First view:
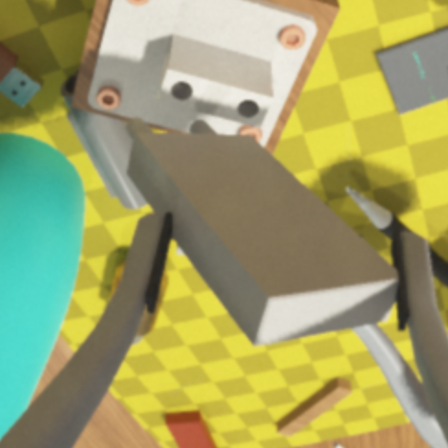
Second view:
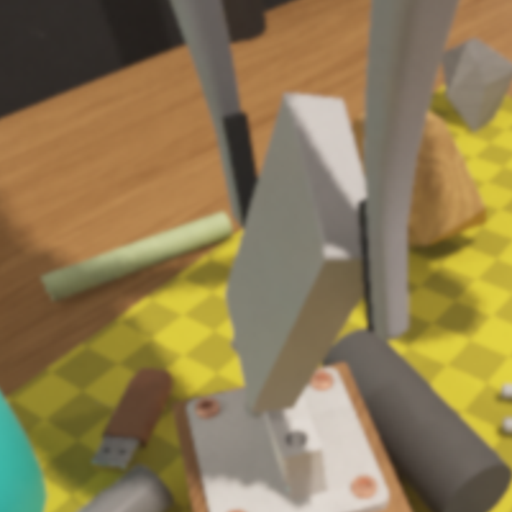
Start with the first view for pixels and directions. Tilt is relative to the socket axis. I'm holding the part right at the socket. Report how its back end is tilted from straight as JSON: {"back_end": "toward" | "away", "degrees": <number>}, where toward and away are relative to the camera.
{"back_end": "toward", "degrees": 11}
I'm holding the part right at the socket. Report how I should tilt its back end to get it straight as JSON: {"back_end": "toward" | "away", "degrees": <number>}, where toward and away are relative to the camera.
{"back_end": "away", "degrees": 11}
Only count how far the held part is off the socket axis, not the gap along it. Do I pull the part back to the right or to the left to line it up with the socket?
right
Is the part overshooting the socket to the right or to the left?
left
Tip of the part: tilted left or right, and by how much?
Left by 27°
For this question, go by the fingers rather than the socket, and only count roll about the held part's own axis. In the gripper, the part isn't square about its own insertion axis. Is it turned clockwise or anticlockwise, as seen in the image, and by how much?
clockwise, 14°
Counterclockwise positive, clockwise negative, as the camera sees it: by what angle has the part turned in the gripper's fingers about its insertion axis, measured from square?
-14°
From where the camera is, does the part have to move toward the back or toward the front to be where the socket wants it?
front
